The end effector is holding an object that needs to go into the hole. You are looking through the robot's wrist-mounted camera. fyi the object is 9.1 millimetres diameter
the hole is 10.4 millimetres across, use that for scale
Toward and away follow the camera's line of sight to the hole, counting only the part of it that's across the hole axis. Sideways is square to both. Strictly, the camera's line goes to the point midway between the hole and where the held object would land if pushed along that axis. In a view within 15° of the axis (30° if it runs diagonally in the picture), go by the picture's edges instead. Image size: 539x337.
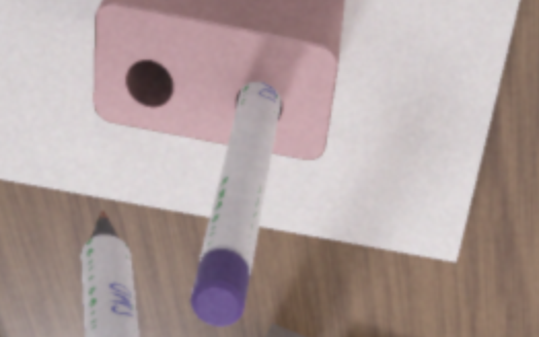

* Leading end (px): (103, 212)
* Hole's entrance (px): (149, 83)
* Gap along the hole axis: 36.0 mm
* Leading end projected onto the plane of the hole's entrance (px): (131, 137)
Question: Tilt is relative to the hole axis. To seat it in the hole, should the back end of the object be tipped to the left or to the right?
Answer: left
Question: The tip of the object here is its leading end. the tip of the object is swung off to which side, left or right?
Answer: left
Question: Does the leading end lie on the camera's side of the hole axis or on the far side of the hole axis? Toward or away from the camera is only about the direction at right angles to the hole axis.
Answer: Far side
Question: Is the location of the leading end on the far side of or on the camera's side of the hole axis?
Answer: Far side
